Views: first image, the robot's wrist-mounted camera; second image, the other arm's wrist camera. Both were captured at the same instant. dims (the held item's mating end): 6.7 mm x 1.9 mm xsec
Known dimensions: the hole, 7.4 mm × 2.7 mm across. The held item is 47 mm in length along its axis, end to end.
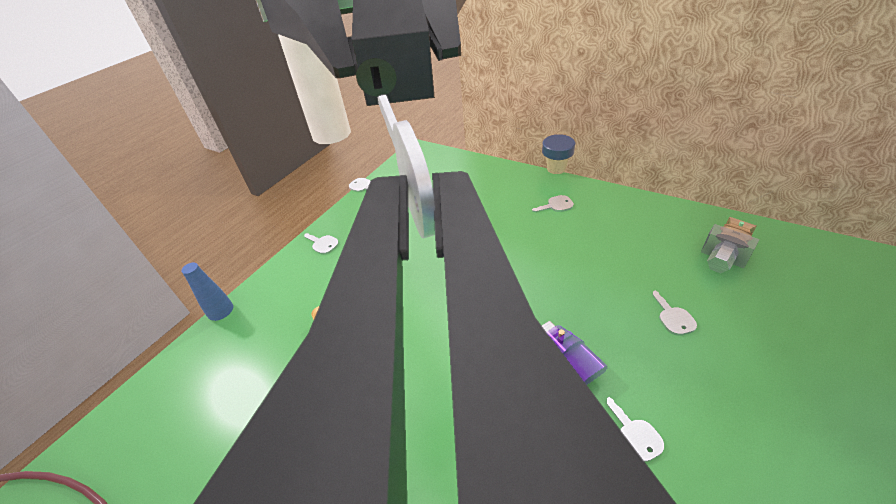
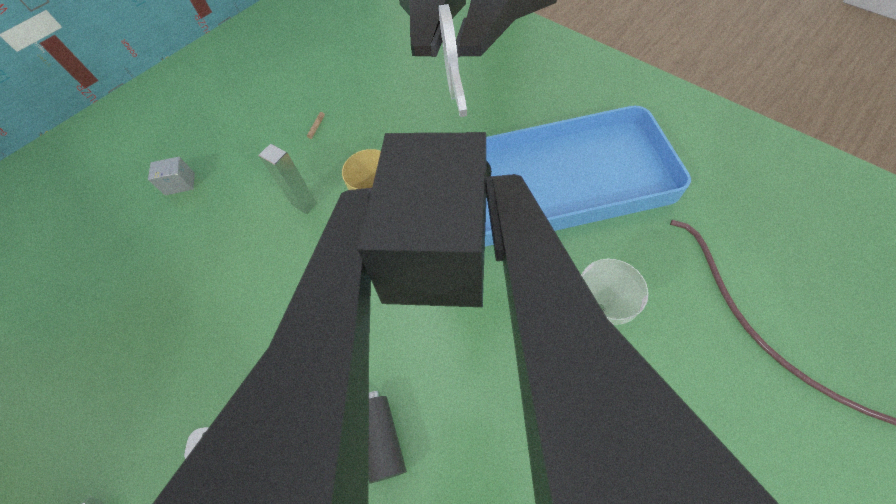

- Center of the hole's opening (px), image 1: (376, 77)
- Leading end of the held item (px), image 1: (381, 99)
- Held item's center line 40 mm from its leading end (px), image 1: (420, 197)
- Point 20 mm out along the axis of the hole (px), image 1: (377, 111)
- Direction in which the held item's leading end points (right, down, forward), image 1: [-0.31, -0.76, 0.56]
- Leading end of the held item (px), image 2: (463, 113)
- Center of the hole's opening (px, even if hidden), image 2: (466, 171)
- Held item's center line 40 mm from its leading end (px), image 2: (447, 44)
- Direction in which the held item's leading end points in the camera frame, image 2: [0.10, 0.76, -0.64]
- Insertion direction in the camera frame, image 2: [-0.08, 0.82, -0.56]
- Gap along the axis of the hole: 19 mm
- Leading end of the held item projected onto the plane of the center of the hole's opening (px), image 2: (458, 163)
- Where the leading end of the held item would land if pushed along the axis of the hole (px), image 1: (379, 68)
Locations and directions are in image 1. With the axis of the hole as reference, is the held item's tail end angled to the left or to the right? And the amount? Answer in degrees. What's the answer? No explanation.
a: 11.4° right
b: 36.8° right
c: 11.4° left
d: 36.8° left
a
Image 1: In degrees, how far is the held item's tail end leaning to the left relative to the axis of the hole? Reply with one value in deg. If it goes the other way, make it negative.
-11.4
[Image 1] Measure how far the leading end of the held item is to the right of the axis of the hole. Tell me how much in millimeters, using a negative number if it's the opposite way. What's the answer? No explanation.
+1
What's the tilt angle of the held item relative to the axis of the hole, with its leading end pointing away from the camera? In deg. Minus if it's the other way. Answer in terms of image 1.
-3.6
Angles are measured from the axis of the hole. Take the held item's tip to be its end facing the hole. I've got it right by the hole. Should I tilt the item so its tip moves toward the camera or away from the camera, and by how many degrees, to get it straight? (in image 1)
Tip away from the camera, 3.6°
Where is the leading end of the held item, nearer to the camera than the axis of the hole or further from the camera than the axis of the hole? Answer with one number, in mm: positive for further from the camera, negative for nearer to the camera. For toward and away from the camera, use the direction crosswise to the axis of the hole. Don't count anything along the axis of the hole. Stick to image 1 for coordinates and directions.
-3
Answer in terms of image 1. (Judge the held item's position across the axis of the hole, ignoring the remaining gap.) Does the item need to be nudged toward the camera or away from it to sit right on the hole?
Away from it
